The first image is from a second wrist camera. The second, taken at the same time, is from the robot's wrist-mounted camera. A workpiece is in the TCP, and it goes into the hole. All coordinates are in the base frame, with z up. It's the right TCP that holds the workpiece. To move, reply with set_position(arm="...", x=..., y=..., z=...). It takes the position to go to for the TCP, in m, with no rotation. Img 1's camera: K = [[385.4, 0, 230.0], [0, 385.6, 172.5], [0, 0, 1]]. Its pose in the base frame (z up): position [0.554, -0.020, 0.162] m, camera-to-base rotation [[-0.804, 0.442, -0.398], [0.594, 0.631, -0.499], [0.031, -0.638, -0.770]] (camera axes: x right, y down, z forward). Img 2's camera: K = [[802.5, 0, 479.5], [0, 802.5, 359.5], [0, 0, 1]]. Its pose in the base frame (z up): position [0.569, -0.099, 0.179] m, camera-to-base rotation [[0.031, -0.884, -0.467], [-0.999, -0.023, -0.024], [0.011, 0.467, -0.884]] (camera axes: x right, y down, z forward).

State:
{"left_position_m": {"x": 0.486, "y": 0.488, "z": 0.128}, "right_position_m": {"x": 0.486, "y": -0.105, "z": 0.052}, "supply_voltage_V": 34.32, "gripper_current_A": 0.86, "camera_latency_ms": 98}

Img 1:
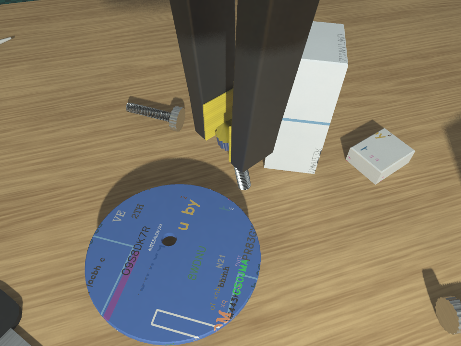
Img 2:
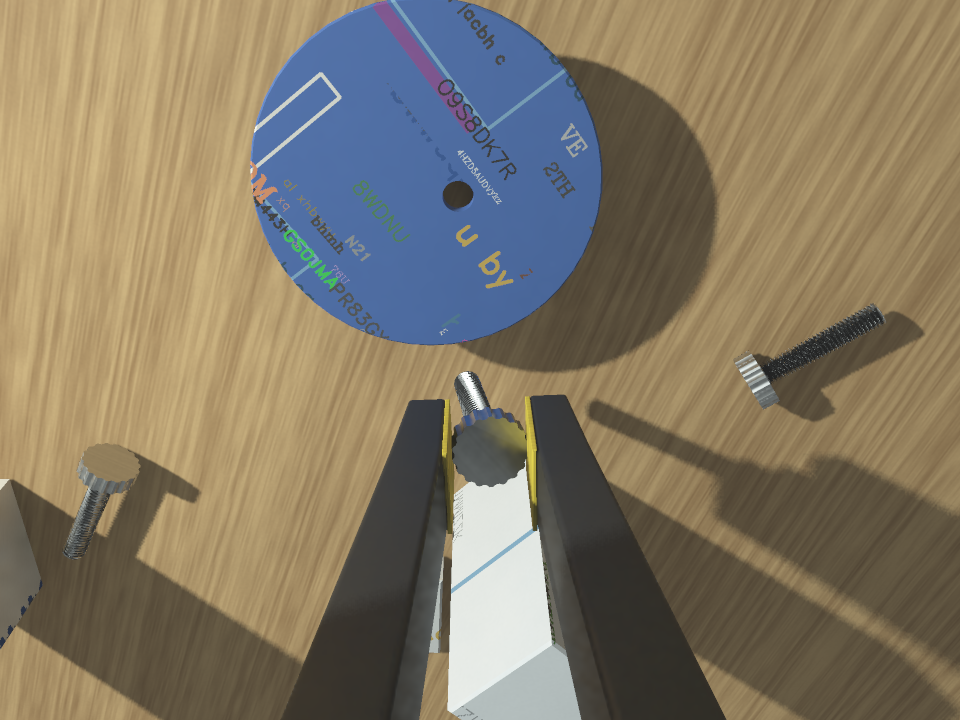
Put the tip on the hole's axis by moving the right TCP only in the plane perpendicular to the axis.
set_position(arm="right", x=0.528, y=-0.102, z=0.052)
